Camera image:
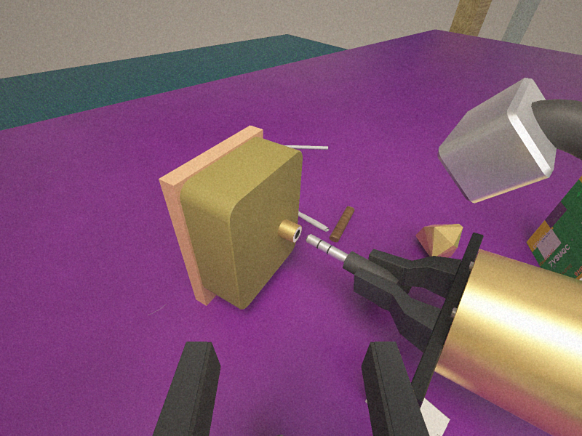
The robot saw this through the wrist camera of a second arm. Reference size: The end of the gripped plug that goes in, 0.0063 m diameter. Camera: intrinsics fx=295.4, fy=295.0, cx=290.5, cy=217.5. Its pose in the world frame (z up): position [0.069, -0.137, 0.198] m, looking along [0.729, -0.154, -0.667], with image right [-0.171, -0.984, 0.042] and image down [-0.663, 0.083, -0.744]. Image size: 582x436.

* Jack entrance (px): (297, 234)
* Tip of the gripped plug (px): (307, 237)
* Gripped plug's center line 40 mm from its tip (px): (362, 267)
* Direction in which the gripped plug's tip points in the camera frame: [-0.80, -0.43, 0.42]
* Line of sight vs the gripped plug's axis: 70°
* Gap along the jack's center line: 8.8 mm
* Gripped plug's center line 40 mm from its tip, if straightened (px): (365, 263)
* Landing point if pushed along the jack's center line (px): (296, 232)
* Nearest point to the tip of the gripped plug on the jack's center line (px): (308, 239)
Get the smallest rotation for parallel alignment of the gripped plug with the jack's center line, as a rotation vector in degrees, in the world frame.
[0, 0, 6]
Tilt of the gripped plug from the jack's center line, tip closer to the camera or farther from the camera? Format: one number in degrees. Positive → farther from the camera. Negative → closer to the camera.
4
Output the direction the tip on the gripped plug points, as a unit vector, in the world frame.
[0.73, 0.68, 0.01]
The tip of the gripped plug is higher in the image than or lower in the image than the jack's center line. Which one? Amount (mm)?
Higher, 0.9 mm
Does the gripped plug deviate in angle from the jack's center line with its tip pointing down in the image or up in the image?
Up
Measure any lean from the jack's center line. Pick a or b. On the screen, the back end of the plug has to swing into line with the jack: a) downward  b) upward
b
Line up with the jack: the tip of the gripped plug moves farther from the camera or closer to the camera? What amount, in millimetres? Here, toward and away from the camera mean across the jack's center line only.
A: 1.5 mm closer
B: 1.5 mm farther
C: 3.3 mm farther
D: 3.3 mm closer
C
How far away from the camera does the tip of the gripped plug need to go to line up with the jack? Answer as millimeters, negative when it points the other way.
3.3
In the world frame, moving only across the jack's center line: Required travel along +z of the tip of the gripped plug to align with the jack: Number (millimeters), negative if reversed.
-3.0
